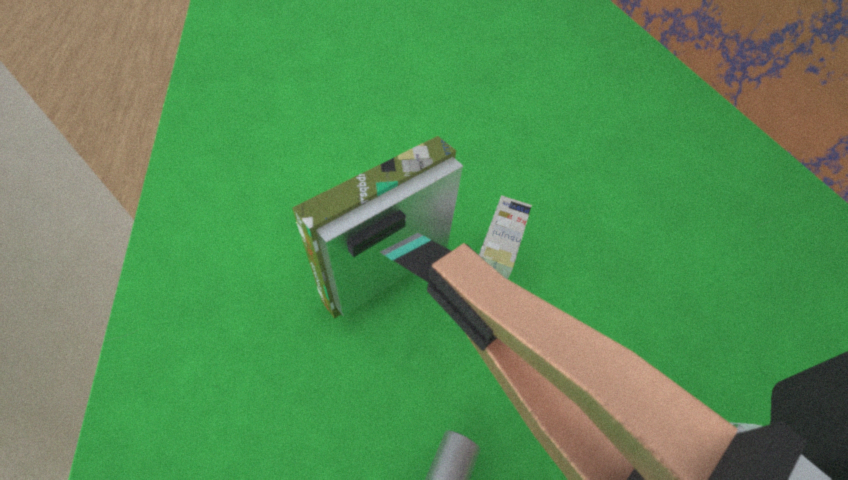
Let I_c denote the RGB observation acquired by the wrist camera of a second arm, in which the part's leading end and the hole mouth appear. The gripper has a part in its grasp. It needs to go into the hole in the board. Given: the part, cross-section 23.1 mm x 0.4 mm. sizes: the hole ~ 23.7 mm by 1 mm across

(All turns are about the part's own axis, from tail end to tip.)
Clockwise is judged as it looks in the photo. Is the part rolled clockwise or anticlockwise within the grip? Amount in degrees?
clockwise, 9.5 degrees
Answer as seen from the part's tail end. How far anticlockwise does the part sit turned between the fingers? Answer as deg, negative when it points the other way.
-9.5
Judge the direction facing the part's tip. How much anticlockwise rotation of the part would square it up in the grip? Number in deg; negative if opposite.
-9.5
